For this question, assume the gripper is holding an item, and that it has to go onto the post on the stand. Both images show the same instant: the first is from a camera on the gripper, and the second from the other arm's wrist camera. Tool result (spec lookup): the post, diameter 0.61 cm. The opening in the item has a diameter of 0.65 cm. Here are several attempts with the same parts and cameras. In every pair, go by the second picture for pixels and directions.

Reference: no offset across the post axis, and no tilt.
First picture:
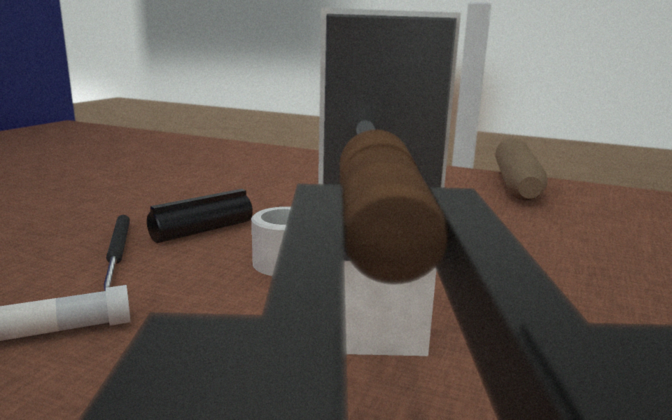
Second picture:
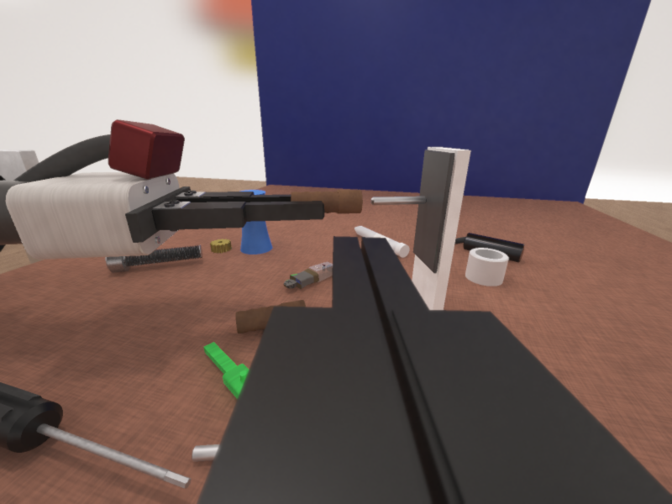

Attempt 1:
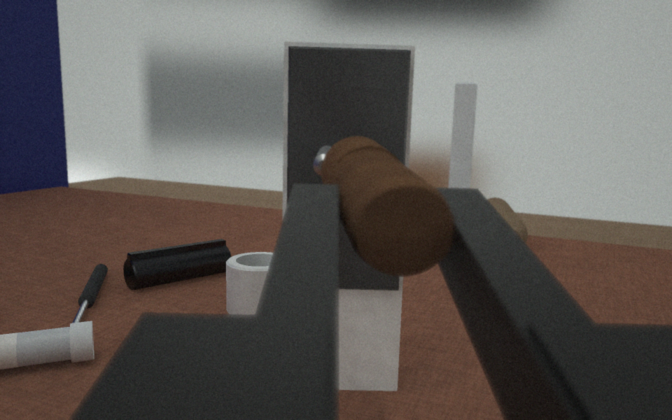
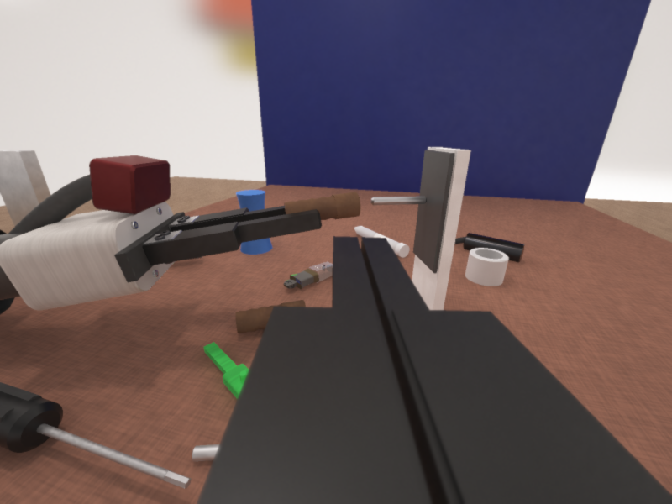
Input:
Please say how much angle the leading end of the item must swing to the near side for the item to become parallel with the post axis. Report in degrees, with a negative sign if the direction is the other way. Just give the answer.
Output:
5.7
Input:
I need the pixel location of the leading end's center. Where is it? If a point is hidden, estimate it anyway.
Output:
(357, 204)
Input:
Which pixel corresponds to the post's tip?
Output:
(371, 201)
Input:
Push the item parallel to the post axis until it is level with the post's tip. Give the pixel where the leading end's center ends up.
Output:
(373, 203)
